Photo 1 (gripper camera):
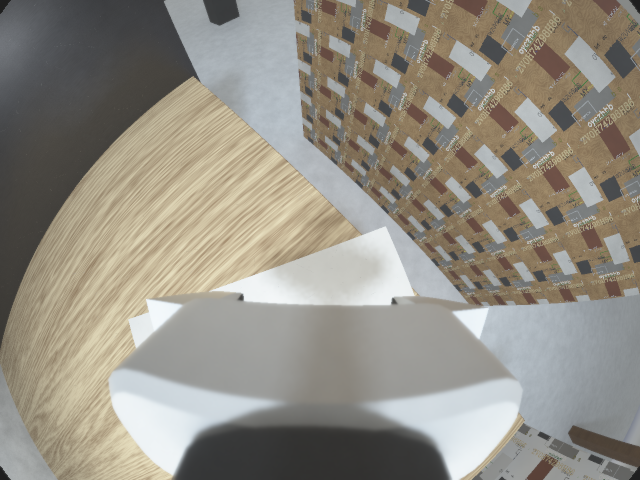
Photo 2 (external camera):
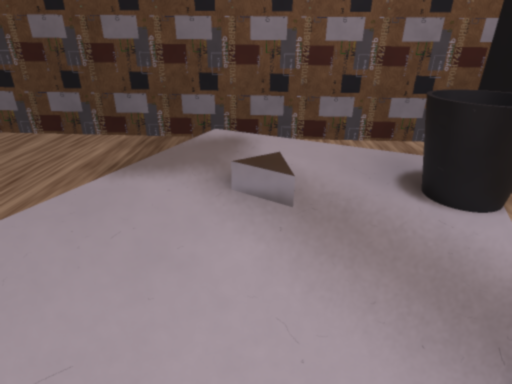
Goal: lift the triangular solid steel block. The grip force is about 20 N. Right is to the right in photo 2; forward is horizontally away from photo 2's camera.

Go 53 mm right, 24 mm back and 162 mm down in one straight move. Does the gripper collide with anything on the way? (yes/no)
no
